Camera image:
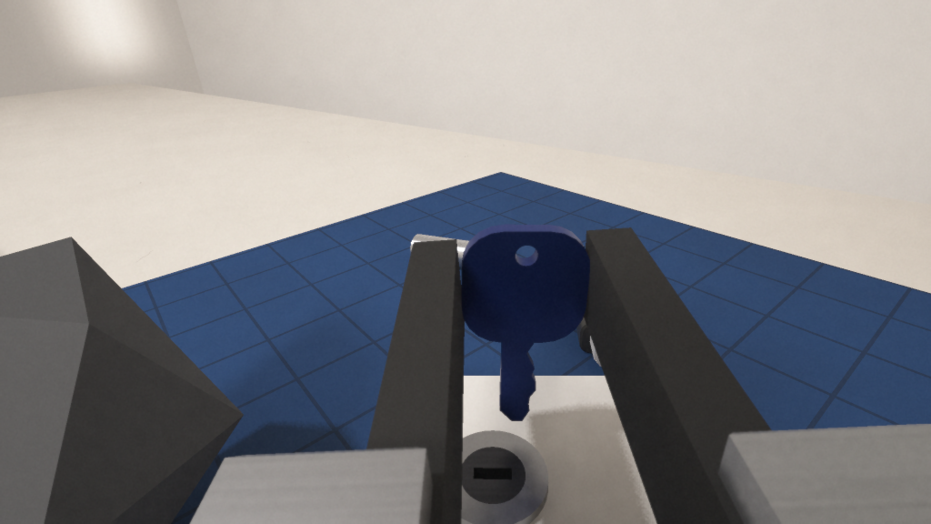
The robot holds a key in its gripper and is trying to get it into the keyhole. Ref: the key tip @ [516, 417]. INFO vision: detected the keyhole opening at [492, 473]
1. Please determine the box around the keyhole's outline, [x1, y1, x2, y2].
[473, 467, 511, 479]
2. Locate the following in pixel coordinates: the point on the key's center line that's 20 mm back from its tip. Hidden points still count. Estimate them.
[520, 340]
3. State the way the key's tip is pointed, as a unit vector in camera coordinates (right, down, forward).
[0.00, 0.91, 0.42]
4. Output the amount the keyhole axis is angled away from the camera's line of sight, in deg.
38
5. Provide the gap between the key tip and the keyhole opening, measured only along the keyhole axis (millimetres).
6.0
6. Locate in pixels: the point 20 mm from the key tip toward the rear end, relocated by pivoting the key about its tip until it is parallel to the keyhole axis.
[515, 343]
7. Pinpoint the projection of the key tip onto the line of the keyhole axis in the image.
[491, 453]
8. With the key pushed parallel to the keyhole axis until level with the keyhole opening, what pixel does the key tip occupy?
[516, 437]
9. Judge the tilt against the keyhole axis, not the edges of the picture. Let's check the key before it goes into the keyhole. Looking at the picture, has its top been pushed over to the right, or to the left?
Right
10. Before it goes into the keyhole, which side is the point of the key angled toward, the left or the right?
It's angled toward the left.
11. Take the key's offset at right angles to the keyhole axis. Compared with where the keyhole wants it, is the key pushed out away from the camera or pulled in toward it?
Pushed out
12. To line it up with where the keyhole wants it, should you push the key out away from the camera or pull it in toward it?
Pull in
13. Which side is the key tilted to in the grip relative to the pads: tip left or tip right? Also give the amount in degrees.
4° left
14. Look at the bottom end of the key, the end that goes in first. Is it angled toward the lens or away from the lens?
toward
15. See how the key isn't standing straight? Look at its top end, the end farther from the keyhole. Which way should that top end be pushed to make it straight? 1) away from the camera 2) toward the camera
2
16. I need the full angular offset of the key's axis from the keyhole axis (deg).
4
